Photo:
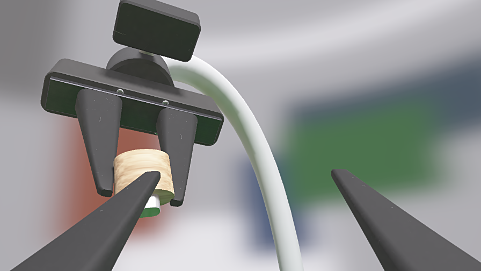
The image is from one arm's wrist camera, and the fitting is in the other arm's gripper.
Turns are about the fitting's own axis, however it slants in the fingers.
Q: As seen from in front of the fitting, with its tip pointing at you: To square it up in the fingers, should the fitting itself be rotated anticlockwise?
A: no
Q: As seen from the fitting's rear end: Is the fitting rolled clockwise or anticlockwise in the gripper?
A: clockwise
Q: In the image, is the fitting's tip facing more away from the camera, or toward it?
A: toward
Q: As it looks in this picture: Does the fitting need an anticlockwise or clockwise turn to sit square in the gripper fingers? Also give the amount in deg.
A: clockwise, 13 degrees
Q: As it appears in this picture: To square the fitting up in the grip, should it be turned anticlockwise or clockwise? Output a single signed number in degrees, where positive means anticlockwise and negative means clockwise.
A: -13
